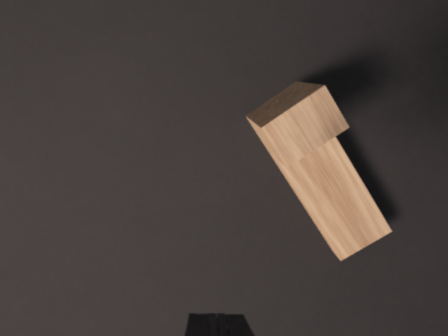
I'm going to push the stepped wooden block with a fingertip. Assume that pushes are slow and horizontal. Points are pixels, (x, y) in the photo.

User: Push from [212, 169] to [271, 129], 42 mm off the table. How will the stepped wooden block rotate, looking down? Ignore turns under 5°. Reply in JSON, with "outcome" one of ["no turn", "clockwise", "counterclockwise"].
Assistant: {"outcome": "clockwise"}
